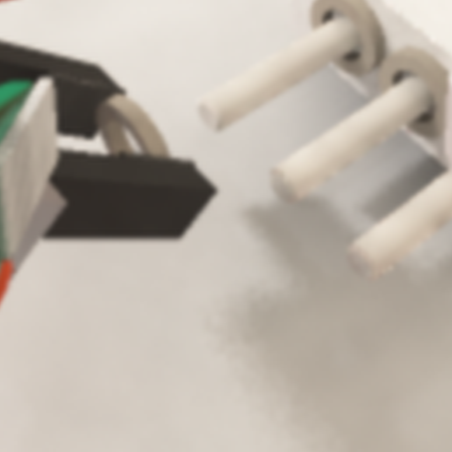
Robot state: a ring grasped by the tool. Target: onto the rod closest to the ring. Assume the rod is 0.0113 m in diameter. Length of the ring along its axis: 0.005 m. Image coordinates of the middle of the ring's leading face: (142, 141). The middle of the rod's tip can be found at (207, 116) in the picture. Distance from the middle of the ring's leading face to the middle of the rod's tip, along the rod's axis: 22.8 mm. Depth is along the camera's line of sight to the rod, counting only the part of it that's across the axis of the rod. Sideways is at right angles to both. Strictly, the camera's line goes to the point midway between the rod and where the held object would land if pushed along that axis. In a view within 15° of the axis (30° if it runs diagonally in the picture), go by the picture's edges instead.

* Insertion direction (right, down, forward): [0.75, -0.40, 0.53]
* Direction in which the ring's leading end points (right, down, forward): [0.75, -0.40, 0.53]
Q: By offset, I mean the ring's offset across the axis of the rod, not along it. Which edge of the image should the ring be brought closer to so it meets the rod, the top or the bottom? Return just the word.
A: bottom
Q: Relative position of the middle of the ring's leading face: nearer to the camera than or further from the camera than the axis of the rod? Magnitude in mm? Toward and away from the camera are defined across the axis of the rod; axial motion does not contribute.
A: Unclear from this view: probably between 12 mm nearer and 2 mm nearer. I'd look again from closer, or from another side.
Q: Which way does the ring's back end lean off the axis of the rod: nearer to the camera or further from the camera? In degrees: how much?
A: 0°
